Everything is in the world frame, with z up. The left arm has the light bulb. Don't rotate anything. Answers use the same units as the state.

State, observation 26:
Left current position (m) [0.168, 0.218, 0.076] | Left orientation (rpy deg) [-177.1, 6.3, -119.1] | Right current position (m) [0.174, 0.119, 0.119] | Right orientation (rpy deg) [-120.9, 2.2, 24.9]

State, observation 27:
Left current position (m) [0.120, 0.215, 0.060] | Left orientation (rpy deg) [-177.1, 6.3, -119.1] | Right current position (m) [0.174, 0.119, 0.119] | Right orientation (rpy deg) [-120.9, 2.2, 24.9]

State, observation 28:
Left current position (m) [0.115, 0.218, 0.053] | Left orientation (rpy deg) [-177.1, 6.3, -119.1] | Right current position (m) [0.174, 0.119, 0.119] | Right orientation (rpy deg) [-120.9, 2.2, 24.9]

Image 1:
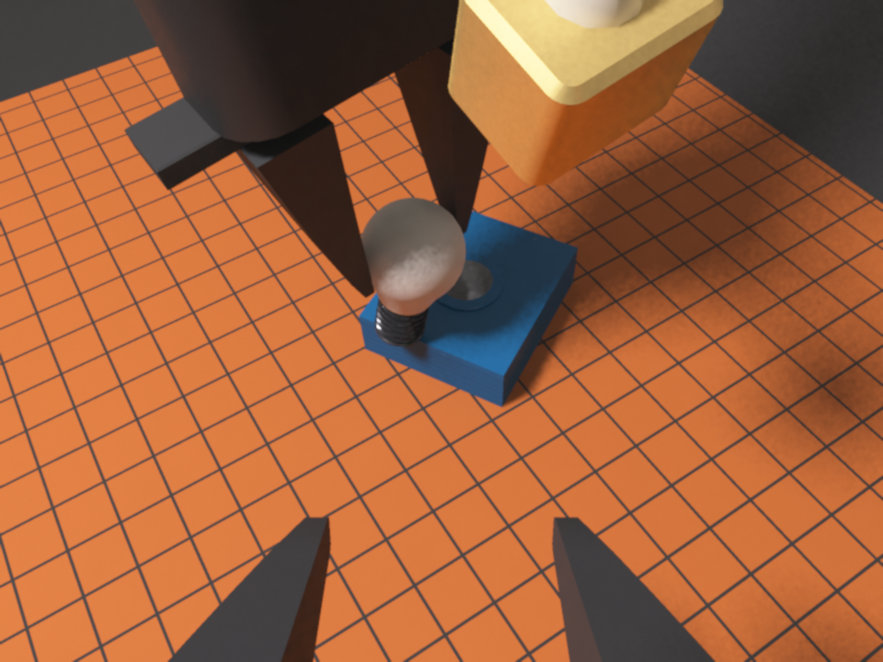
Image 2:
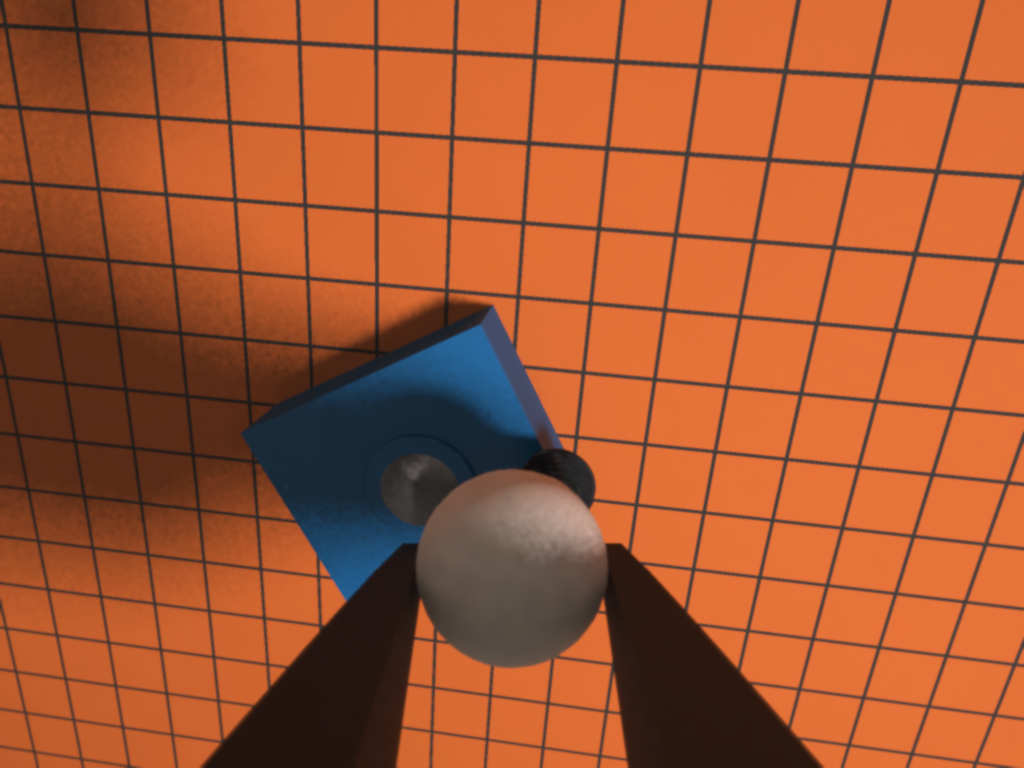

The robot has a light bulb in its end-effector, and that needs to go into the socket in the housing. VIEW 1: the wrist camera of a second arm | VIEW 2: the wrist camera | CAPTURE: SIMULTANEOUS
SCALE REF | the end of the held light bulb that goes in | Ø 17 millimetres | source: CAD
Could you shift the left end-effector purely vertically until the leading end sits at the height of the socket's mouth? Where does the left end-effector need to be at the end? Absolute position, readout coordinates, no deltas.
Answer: [0.115, 0.218, 0.050]
